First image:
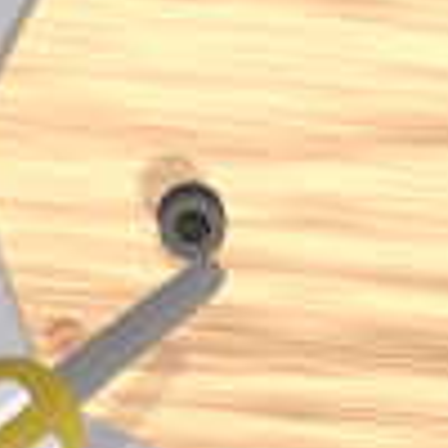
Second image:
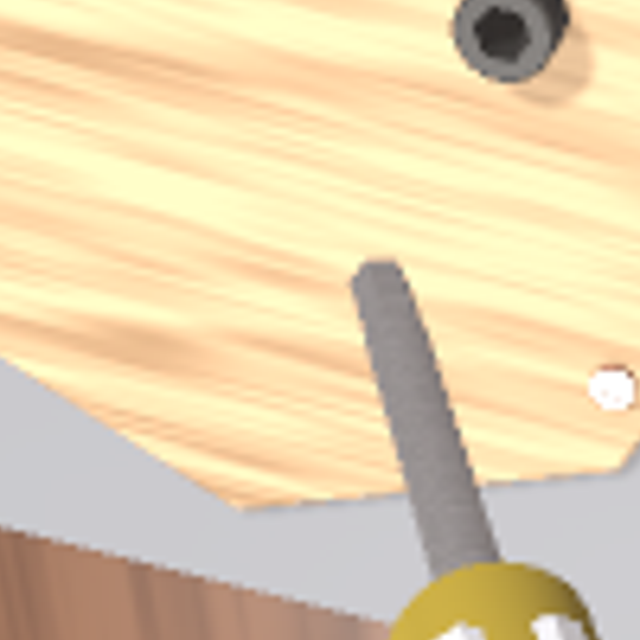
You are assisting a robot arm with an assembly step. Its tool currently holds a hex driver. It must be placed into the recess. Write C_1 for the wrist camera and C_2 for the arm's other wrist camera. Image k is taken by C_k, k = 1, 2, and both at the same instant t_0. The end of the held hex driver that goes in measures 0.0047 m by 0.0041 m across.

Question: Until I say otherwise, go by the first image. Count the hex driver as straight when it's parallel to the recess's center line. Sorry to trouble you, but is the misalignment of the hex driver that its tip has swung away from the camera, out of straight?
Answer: Yes

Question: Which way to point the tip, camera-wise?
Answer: Toward the camera.

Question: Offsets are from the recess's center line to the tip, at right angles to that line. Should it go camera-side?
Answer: No.

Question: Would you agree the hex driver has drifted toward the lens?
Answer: Yes

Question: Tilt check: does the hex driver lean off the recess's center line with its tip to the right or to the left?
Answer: Right

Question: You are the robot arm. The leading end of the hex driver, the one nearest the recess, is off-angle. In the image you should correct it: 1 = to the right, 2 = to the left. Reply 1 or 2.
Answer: 2

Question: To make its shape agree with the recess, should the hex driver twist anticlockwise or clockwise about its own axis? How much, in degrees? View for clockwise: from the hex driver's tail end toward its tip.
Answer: Hard to tell from this view: somewhere between 8° clockwise and 22° anticlockwise. A closer look or another angle would help.
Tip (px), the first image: (208, 274)
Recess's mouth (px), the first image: (192, 228)
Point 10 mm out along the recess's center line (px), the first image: (195, 250)
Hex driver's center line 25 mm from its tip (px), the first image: (130, 336)
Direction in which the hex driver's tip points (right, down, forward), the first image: [0.38, -0.26, 0.89]
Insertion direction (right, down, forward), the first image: [0.01, -0.31, 0.95]
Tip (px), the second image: (379, 281)
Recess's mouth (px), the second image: (502, 34)
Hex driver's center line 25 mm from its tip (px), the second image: (426, 435)
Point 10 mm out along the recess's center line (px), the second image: (477, 70)
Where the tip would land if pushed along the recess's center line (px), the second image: (494, 108)
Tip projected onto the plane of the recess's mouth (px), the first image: (194, 178)

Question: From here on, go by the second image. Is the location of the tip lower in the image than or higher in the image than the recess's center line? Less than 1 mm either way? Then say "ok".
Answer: Lower

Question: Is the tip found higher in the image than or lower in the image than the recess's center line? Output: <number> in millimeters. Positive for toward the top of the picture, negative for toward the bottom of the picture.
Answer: -6.8

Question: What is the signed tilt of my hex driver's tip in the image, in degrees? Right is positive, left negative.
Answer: -21°
